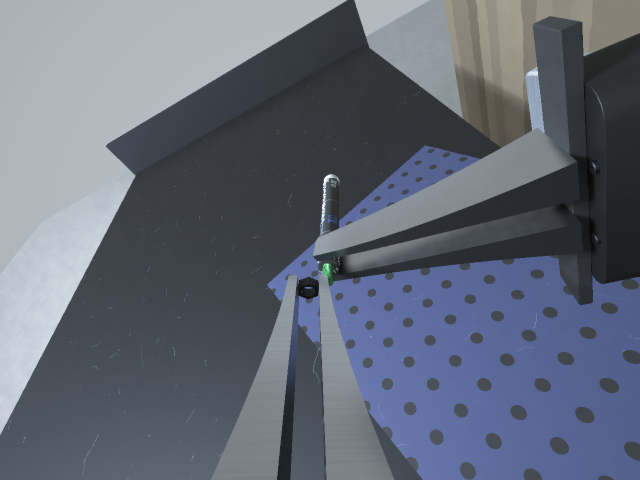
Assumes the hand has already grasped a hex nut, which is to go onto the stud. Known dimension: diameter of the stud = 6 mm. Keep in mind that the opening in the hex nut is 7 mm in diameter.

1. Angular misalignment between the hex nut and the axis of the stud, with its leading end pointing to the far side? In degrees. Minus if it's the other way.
-4
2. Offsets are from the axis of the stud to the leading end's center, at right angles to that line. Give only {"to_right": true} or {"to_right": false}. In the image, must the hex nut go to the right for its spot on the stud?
{"to_right": true}
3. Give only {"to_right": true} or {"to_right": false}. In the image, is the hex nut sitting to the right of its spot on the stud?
{"to_right": false}
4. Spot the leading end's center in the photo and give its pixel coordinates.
[308, 283]
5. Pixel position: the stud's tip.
[327, 282]
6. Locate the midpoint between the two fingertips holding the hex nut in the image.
[308, 286]
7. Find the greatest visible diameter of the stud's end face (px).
12 px
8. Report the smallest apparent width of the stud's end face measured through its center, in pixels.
9 px
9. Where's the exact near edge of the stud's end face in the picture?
[328, 278]
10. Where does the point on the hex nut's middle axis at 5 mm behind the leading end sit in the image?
[308, 291]
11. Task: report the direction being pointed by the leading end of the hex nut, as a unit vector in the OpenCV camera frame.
[-0.02, -0.64, 0.76]
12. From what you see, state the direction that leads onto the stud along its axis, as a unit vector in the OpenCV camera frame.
[0.05, -0.58, 0.81]
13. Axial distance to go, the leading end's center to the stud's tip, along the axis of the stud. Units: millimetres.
2.9 mm
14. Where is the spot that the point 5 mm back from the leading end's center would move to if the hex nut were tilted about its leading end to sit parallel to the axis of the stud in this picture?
[307, 291]
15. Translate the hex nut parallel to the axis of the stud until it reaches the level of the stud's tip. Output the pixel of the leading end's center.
[308, 279]
